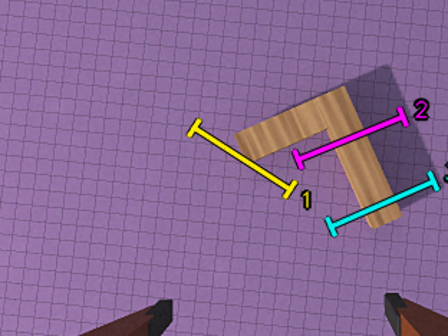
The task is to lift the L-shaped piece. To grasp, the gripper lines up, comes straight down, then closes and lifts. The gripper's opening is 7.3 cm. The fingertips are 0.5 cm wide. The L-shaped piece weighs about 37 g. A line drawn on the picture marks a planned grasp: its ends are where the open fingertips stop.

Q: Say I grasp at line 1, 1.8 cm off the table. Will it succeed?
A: No.
